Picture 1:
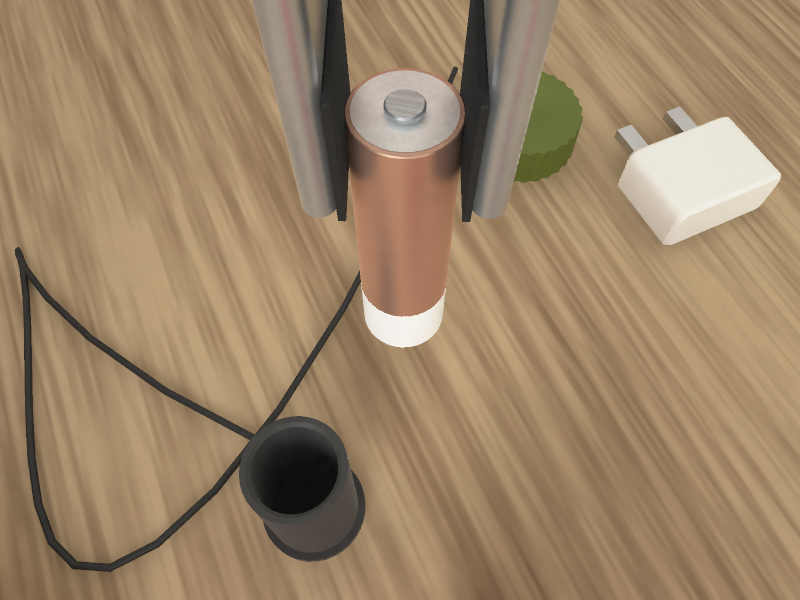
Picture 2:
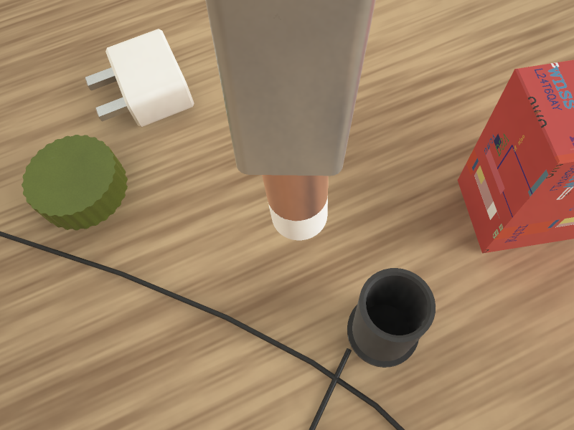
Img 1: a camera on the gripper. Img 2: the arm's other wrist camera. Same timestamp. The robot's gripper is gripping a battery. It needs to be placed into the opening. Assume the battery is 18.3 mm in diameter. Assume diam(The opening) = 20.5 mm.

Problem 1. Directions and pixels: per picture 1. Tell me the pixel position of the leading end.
(403, 312)

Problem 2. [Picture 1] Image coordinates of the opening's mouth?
(293, 468)

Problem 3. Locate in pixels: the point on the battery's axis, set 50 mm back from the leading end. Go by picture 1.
(404, 174)

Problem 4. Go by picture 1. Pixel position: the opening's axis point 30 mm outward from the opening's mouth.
(272, 427)

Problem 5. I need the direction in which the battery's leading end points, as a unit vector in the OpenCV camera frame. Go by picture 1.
[-0.01, 0.48, 0.88]

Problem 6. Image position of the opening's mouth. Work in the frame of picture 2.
(397, 303)

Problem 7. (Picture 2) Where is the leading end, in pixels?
(299, 215)

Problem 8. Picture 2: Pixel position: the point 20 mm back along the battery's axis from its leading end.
(296, 185)

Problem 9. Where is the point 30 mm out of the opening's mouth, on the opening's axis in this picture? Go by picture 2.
(412, 276)

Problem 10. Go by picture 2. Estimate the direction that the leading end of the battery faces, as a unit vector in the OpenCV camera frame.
[0.05, 0.42, 0.90]

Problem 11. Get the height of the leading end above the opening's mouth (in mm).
17.3 mm

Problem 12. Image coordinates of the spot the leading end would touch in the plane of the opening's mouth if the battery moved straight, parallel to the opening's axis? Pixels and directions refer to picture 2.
(301, 235)

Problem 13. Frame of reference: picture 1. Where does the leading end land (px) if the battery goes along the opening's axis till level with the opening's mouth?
(403, 343)

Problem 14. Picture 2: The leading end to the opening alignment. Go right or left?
Right

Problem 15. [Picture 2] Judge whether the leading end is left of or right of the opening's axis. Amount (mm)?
Left, 36.0 mm

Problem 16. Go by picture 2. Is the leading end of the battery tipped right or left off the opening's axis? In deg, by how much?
0°

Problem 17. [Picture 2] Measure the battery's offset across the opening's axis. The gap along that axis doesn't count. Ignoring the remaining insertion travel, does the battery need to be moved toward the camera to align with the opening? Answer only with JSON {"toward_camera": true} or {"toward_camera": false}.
{"toward_camera": true}

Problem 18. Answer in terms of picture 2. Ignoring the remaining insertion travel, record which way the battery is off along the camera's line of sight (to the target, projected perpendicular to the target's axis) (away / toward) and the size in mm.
Away, 19.4 mm
